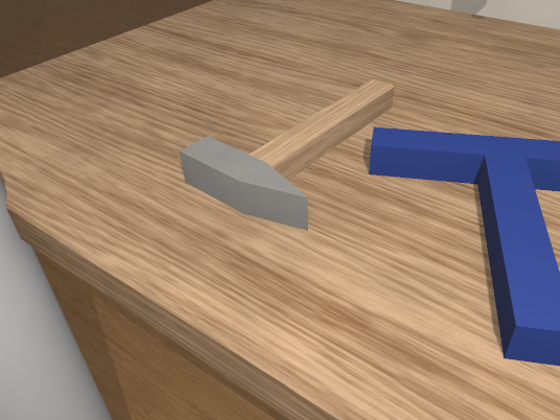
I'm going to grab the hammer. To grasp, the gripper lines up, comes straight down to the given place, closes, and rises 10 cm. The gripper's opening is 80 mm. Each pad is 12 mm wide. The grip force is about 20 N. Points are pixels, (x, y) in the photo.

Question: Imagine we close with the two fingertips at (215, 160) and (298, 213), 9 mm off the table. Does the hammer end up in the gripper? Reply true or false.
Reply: false
